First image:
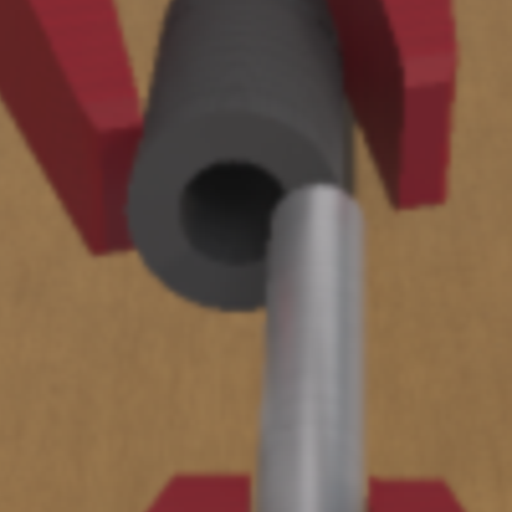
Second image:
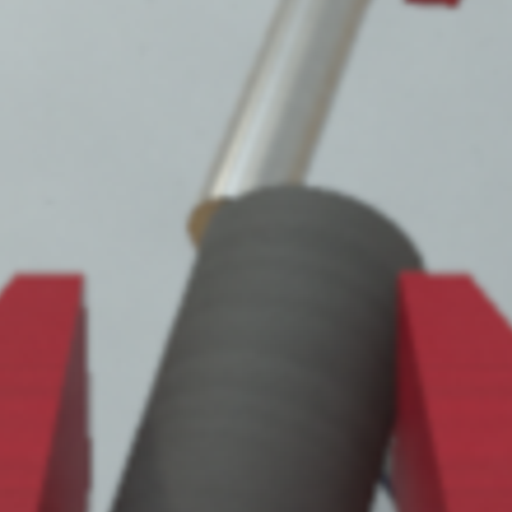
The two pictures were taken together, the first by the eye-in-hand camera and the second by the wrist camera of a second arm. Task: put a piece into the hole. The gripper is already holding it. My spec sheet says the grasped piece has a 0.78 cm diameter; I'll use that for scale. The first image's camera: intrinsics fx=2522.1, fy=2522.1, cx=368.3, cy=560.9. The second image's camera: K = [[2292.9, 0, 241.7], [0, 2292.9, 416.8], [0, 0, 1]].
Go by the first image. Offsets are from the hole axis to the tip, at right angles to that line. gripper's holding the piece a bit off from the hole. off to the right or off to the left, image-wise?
to the right
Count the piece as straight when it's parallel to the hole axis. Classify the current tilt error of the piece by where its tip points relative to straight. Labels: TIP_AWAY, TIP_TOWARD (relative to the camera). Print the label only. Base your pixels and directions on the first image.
TIP_TOWARD
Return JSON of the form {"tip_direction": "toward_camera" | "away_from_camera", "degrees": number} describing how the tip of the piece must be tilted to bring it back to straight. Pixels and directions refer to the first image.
{"tip_direction": "away_from_camera", "degrees": 6}
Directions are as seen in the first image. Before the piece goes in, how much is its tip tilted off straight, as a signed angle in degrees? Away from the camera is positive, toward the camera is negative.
-6°
